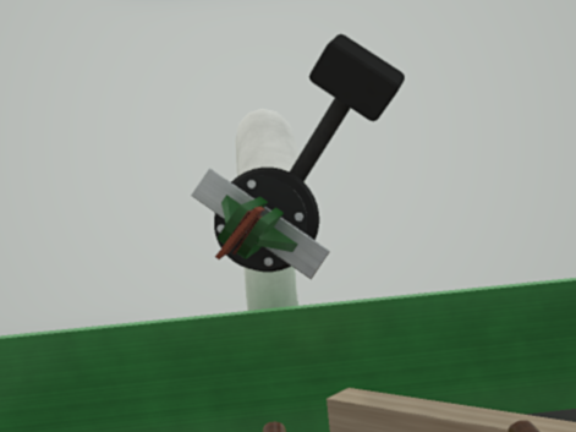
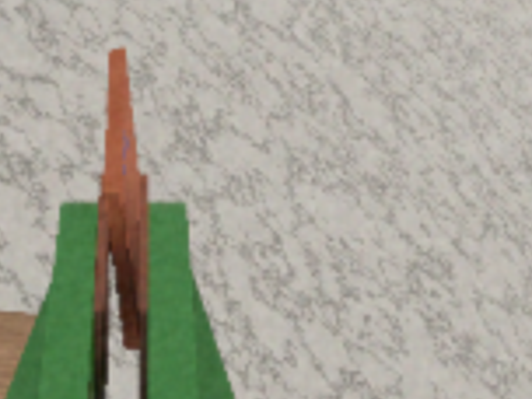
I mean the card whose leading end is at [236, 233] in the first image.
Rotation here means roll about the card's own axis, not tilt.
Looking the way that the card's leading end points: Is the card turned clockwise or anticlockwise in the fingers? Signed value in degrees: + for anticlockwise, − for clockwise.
5

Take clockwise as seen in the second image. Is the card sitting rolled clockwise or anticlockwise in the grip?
anticlockwise

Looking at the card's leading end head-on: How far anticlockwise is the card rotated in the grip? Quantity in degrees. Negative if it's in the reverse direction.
-5
